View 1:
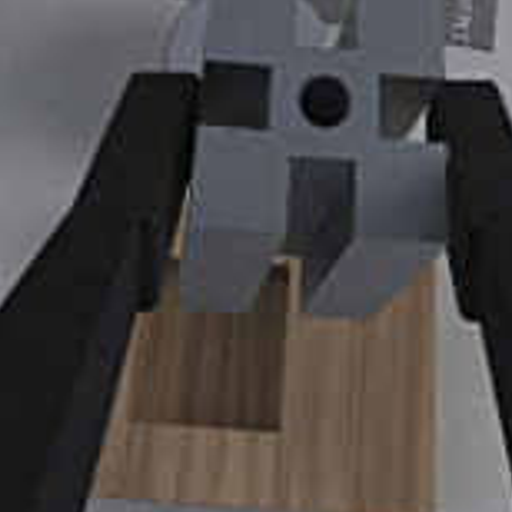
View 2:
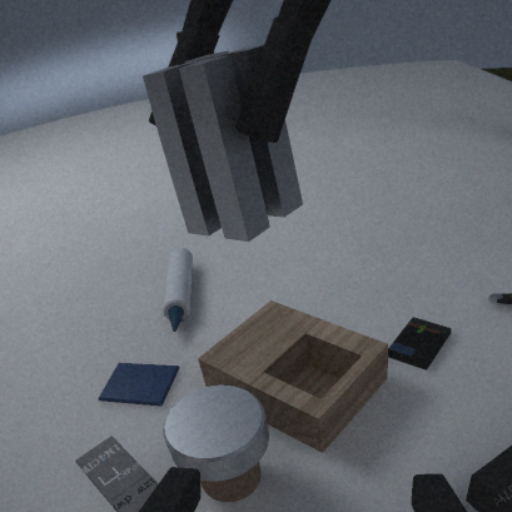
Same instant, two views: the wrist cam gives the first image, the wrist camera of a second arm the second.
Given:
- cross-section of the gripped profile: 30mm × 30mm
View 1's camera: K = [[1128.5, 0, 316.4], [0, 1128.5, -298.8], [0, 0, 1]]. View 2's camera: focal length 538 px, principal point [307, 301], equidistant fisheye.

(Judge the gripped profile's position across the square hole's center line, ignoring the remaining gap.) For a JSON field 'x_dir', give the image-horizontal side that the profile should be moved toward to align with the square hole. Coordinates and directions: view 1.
left
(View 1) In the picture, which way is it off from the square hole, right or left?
right
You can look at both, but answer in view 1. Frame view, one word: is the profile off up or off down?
up
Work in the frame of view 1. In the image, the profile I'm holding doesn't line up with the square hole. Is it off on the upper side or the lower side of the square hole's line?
upper
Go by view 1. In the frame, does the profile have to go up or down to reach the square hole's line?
It has to go down in the frame.
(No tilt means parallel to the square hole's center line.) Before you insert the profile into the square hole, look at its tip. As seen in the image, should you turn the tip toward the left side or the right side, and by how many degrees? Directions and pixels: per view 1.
The right side, 6 degrees
